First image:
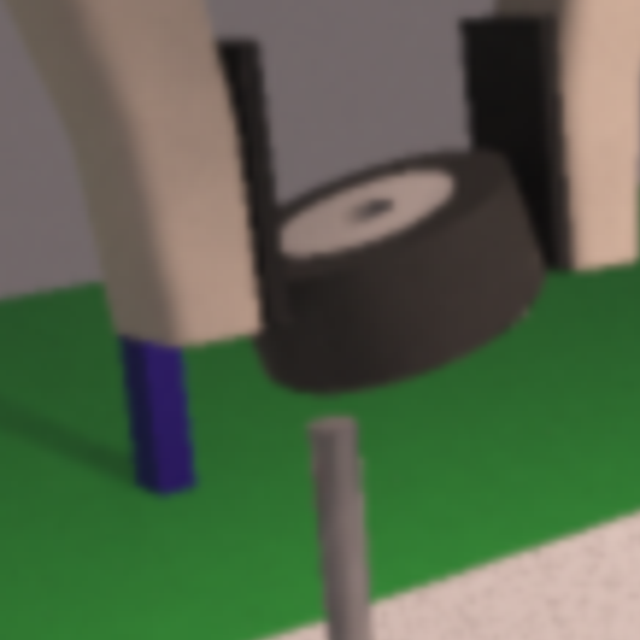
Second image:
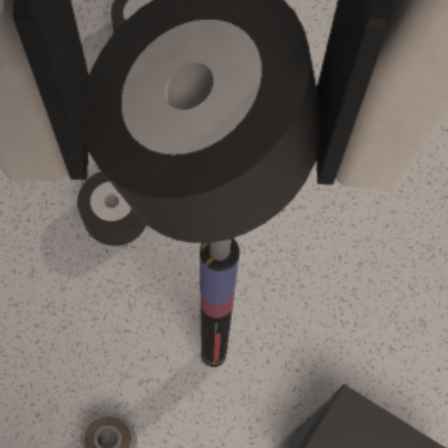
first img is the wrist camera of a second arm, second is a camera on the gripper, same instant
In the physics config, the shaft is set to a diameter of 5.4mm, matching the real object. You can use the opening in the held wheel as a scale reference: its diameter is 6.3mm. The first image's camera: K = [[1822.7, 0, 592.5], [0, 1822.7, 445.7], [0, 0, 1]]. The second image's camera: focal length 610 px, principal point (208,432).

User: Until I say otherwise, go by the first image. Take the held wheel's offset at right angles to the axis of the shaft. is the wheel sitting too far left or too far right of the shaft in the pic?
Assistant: too far right
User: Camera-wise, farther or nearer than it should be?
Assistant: Nearer
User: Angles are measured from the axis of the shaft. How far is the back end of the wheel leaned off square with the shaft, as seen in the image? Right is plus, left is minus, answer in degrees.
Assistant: -15.7°
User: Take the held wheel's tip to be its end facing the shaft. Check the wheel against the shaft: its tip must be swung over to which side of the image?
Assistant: Left
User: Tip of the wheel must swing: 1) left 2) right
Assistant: 1
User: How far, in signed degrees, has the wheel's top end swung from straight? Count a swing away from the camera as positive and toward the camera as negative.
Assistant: -8.5°
